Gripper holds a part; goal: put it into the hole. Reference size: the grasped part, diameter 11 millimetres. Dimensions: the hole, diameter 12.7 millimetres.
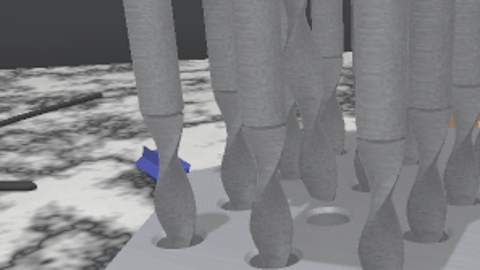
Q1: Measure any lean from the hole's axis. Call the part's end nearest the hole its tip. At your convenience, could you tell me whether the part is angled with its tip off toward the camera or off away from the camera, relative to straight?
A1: Away

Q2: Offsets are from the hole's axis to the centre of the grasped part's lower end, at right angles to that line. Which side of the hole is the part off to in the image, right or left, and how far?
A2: Left, 1.6 mm

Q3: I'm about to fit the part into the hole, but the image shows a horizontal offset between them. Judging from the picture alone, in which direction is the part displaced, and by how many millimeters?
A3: Left, 1.6 mm.

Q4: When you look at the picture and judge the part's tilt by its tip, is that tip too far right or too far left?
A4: The tip is too far right.

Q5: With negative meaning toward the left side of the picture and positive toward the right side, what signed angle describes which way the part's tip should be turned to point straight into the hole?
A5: -5°

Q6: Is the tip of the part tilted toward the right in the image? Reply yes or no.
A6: yes
